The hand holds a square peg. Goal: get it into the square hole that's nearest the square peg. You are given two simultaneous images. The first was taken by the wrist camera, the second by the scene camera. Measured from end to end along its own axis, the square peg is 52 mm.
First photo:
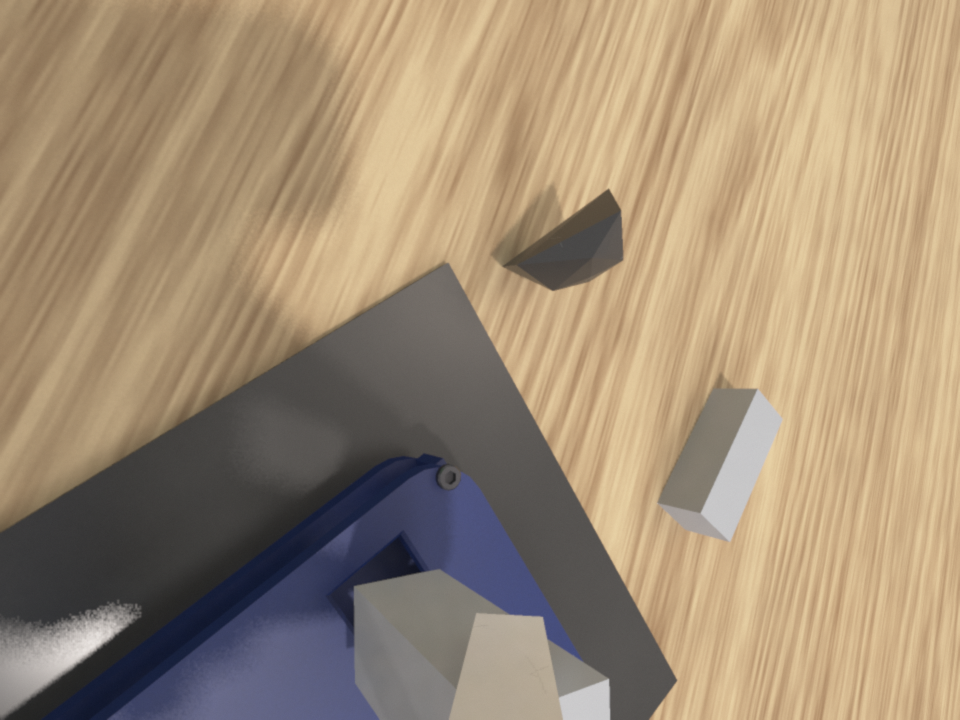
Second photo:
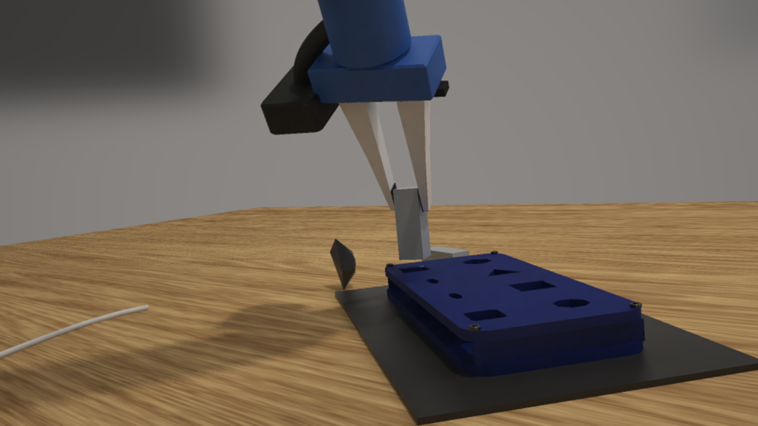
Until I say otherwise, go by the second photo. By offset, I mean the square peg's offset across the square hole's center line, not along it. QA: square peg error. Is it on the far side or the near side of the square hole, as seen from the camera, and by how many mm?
Near side, 2.2 mm
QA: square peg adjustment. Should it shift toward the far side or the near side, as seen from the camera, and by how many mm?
Far side, 2.2 mm
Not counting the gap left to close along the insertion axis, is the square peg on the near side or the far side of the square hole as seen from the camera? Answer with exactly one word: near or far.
near
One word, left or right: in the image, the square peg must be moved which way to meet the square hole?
left
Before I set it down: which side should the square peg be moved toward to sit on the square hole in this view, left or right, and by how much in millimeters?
Left, 1.4 millimeters
